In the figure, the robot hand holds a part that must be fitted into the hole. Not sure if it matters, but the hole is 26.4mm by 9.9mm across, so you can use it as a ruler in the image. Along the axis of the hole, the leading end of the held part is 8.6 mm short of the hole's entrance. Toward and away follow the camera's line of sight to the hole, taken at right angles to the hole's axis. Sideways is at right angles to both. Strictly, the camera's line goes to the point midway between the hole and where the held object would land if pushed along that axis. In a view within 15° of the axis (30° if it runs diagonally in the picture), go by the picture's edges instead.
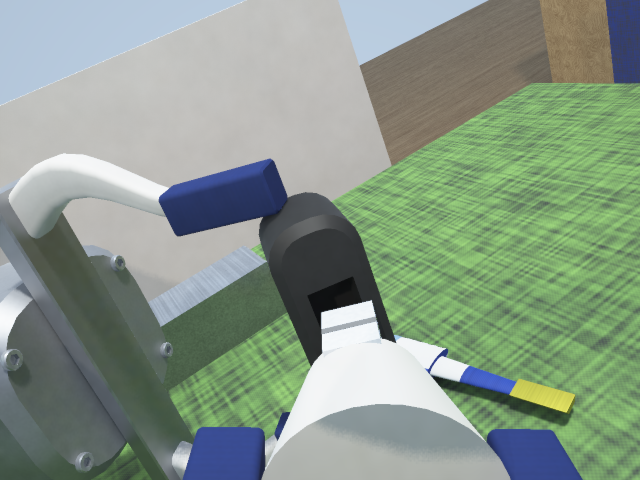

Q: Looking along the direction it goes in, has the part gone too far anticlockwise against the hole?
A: No
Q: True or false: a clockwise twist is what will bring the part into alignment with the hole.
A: False
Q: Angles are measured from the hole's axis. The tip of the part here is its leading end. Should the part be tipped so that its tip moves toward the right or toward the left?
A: Its tip should move toward the left.
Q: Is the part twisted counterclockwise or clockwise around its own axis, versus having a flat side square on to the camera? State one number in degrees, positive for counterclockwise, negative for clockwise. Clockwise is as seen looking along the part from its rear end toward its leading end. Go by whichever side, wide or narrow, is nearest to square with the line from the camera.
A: 6
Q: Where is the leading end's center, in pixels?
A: (362, 360)
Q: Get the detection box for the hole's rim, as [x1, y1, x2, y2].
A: [307, 276, 389, 395]
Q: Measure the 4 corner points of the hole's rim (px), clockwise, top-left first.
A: (307, 295), (353, 276), (389, 377), (347, 395)
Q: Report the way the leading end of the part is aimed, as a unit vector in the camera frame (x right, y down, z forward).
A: [-0.01, -0.36, 0.93]
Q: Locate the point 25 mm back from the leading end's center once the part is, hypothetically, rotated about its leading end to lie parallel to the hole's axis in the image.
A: (411, 452)
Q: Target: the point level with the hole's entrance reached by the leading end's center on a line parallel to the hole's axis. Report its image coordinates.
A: (350, 338)
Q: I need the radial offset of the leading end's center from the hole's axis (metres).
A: 0.0001 m
